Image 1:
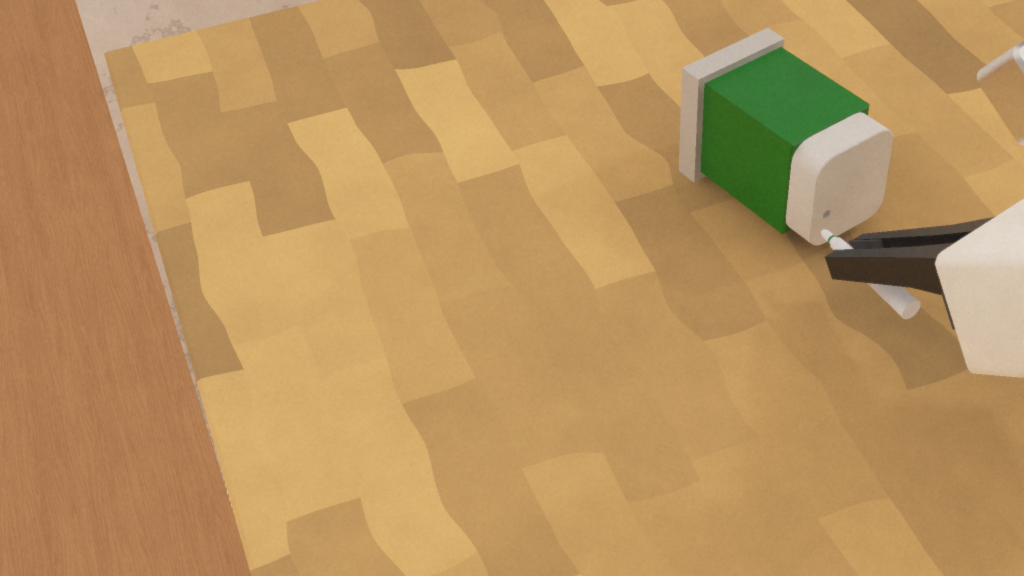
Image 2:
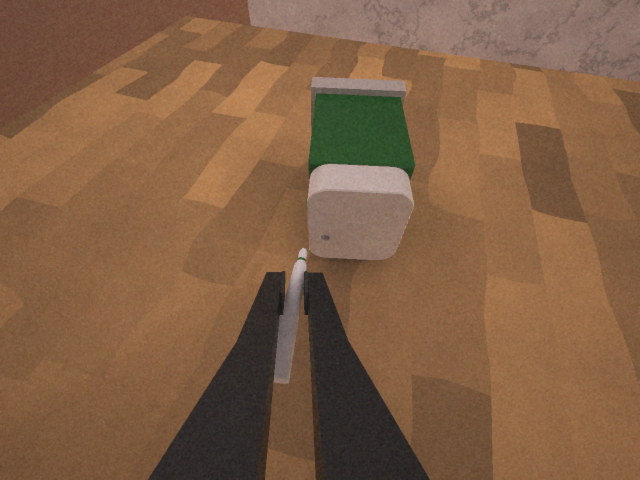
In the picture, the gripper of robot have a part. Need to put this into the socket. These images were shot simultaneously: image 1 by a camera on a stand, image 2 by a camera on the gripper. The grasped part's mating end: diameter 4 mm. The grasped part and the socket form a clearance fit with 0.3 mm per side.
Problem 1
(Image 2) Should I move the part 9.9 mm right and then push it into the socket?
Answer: Not yet. Swing the part's tail end 5.4 degrees right, pivoting on its tip. Then make that move, and push it straight in.
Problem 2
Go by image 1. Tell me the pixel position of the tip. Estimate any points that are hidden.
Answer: (823, 231)
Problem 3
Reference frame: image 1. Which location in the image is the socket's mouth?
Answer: (826, 214)
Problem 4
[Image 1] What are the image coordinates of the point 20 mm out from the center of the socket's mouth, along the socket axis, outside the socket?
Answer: (858, 237)
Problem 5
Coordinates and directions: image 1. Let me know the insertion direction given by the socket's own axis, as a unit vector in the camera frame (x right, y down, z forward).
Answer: [-0.56, -0.55, 0.62]
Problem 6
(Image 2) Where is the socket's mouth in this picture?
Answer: (325, 237)
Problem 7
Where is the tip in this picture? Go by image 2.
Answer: (303, 249)
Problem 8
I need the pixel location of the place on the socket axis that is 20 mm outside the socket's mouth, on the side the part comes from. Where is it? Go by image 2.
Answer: (323, 272)
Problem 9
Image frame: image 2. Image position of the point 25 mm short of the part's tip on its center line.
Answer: (293, 296)
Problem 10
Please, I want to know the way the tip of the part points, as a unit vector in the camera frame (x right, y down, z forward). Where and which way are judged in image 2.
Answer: [0.14, -0.80, 0.59]
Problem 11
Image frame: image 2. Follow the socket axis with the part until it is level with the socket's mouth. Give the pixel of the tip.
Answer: (305, 236)
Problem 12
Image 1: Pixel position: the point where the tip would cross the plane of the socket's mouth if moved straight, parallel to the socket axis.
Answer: (810, 221)
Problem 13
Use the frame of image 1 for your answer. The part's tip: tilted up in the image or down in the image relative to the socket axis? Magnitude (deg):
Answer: 4.0 degrees up
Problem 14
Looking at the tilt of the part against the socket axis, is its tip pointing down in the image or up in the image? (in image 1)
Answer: up
